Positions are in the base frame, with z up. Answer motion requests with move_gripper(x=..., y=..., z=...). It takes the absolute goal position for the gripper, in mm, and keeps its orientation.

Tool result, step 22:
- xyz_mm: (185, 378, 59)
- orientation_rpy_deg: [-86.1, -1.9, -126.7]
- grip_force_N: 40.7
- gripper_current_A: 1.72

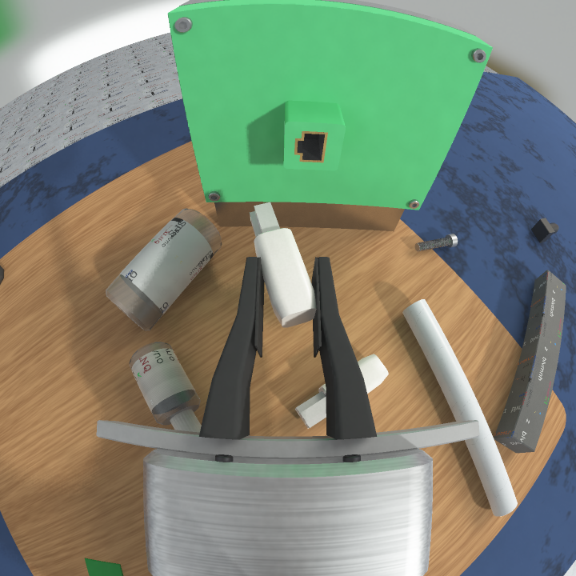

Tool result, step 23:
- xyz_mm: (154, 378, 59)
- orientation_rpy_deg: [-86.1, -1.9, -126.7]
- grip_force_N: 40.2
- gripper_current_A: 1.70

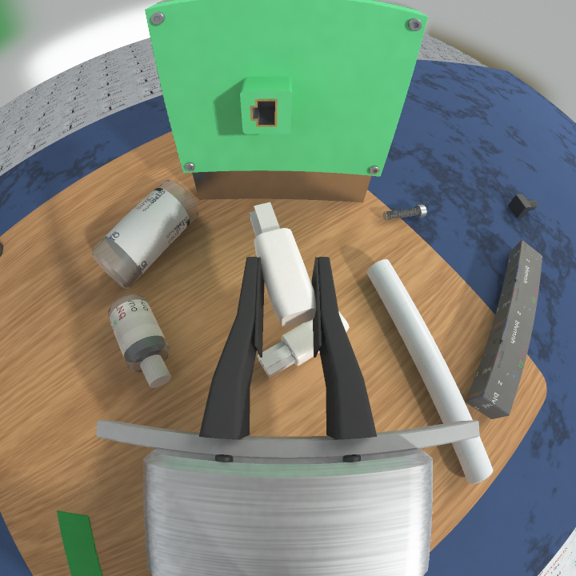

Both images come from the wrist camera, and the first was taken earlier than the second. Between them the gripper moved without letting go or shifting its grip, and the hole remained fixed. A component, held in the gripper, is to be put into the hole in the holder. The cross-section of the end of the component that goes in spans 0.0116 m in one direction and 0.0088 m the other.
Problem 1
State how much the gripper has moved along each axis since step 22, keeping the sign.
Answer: (-31, 0, 0)
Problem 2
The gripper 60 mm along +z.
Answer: move_gripper(x=154, y=378, z=119)
